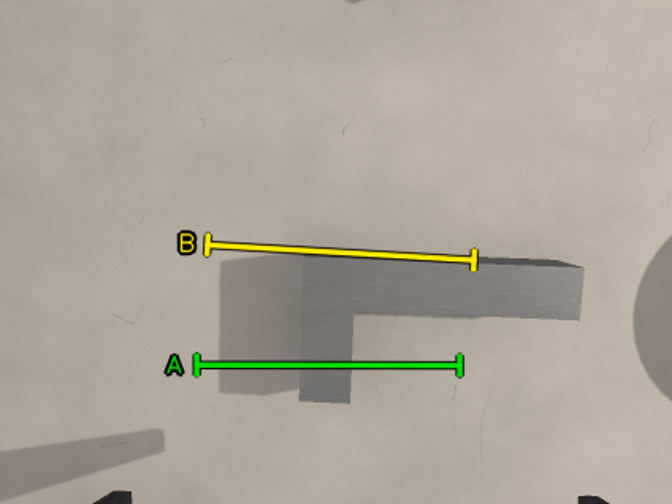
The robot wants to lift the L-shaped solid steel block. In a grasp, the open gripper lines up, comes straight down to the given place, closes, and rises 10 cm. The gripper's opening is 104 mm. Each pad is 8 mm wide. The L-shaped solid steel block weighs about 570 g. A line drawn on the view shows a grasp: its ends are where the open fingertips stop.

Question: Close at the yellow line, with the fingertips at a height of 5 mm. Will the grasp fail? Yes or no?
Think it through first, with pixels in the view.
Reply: Open fingertips: (207, 244) and (473, 260)
Way in: a finger hits the L-shaped solid steel block at (487, 277).
Answer: Yes
